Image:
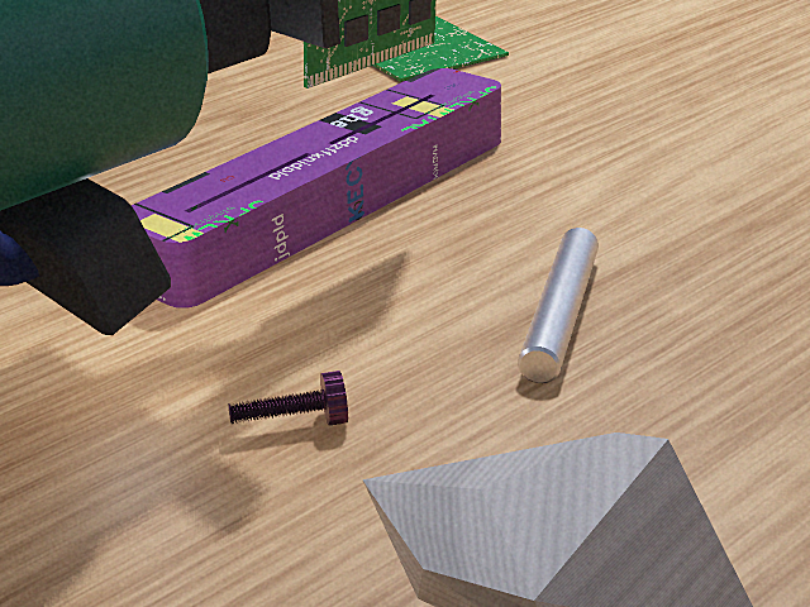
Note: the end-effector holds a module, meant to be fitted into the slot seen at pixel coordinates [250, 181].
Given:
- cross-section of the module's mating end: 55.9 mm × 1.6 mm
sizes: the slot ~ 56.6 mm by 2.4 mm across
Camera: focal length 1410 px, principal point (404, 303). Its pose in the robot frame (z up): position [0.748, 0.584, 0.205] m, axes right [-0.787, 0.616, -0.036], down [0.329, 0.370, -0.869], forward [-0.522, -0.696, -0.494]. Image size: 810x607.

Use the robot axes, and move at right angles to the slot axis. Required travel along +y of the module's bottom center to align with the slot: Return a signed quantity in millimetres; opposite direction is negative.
-23

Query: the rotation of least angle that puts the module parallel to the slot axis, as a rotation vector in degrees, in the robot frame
[5, 1, 0]

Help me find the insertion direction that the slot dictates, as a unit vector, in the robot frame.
[0.00, 0.00, -1.00]

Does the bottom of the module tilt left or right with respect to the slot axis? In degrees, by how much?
left, 3°

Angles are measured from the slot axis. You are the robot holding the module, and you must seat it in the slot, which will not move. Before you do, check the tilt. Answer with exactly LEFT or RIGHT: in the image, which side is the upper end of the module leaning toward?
RIGHT

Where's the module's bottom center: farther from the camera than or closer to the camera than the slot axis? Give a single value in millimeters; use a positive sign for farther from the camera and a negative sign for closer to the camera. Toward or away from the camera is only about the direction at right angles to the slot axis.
0

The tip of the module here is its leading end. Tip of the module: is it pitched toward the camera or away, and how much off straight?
Away, 3°

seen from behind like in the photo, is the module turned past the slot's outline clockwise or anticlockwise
clockwise

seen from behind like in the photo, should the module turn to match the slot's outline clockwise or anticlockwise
anticlockwise

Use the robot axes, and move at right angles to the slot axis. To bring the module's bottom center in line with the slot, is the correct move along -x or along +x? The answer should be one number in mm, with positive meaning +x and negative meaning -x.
+35

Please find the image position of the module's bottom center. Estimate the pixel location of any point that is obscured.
(371, 64)

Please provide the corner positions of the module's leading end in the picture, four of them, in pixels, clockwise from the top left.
(305, 86), (429, 42), (432, 44), (309, 88)

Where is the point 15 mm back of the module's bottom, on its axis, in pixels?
(372, 20)

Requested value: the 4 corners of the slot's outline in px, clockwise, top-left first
(184, 210), (306, 152), (311, 154), (189, 212)

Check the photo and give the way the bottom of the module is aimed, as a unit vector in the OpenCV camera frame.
[-0.03, 0.84, 0.54]

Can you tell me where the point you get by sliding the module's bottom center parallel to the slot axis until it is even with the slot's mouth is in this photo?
(376, 172)

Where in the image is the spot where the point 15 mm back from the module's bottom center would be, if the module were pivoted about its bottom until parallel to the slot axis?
(369, 19)
